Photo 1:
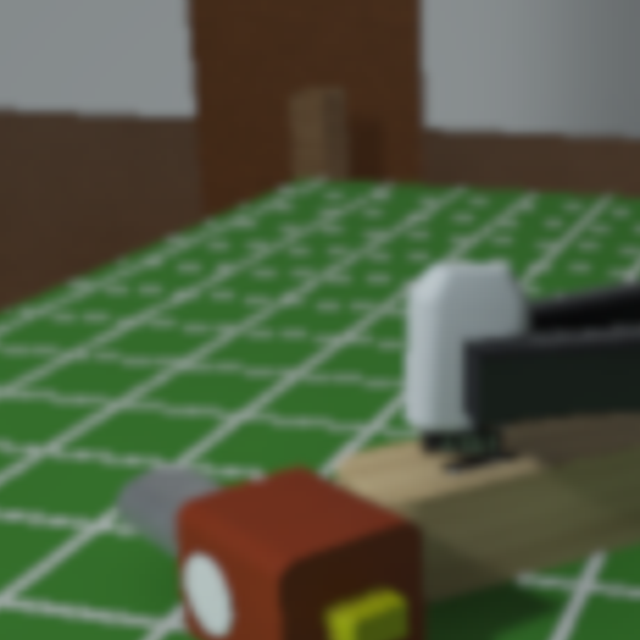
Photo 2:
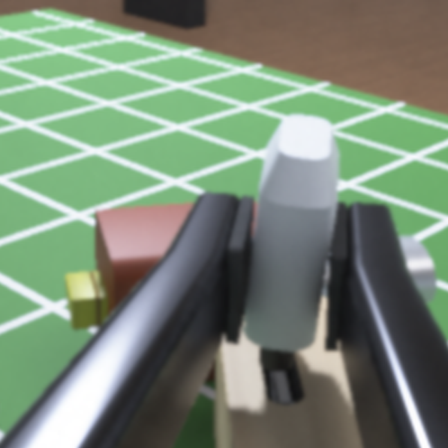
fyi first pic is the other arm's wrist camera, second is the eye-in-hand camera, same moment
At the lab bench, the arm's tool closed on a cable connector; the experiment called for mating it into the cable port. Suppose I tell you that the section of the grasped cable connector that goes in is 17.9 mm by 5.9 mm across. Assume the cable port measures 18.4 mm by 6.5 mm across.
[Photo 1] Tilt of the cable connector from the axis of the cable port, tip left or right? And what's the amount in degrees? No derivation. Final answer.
left, 4°

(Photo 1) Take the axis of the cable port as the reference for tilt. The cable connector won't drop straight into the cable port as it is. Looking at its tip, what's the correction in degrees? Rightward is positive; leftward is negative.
+4°

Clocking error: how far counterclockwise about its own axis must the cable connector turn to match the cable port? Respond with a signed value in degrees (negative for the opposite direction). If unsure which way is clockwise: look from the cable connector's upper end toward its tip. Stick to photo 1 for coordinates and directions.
10

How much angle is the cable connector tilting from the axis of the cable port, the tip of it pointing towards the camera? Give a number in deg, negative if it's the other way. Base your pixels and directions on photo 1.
6

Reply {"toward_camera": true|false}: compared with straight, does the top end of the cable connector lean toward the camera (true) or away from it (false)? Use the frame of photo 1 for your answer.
{"toward_camera": false}

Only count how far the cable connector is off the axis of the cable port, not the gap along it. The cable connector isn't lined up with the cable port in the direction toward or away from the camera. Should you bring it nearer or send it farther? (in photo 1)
Farther

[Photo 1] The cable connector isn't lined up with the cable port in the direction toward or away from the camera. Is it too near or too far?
Too near

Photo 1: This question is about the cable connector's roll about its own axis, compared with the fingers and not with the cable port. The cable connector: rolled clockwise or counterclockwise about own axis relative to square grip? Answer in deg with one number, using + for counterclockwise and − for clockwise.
0
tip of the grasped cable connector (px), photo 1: (461,450)
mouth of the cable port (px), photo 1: (480,462)
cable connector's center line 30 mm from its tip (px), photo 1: (469,310)
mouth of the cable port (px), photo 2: (280,373)
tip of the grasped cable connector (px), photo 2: (278,340)
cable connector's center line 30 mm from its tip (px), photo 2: (298,187)
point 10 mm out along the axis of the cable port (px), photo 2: (283,322)
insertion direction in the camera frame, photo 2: [-0.05, 0.93, 0.37]
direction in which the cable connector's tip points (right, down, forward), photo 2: [-0.11, 0.88, 0.46]
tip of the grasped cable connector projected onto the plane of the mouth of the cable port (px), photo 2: (277,359)
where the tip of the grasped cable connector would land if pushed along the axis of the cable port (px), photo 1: (461,466)

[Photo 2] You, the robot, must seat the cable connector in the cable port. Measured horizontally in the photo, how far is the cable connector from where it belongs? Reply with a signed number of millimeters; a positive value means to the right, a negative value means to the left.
-0.7 mm
